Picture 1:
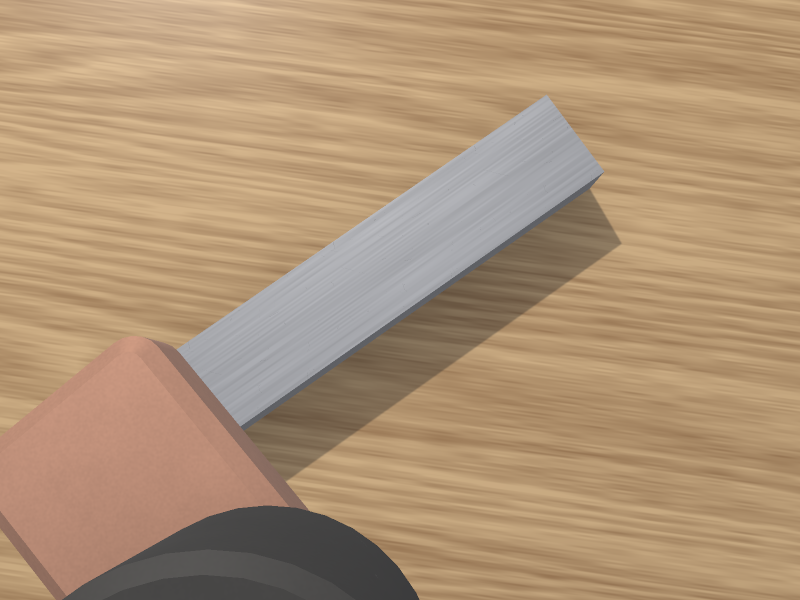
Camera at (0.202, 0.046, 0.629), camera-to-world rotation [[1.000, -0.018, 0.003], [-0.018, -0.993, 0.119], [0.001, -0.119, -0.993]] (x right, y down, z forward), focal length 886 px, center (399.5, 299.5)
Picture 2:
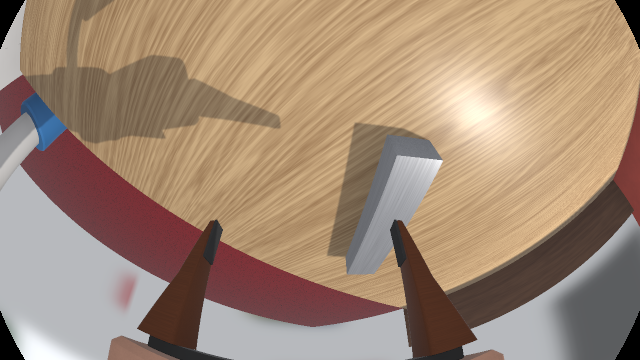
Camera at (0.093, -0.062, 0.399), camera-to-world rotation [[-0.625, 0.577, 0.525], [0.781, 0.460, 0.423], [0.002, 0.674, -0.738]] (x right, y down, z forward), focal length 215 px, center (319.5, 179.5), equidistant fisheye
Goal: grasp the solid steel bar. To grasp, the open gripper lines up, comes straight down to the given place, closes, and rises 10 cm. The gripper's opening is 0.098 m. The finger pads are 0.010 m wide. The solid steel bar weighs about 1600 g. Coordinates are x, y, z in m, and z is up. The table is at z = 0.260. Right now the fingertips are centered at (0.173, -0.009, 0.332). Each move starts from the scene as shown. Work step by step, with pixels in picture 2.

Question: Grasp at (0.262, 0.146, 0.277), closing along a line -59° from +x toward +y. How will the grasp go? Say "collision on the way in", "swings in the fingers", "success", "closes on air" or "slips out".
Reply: Open fingertips: (326, 262) and (395, 263)
Their height above the table: 0.017 m
Way in: clear.
The fingers overlap it by 0.010 m from their tips.
Width at the pads: 0.038 m
Once gripped, the pads press on it head-on.
Weight: about 1600 g
Center of mass: (380, 225), 0.083 m horizontally from the middle of where it's gripped
That's more twist than the pads can resist.
Answer: swings in the fingers

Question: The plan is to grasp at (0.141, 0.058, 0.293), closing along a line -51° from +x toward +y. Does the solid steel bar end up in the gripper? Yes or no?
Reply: Open fingertips: (341, 195) and (455, 193)
Their height above the table: 0.033 m
Way in: clear.
Between the pads: nothing. They close 0.006 m short of it.
Answer: No
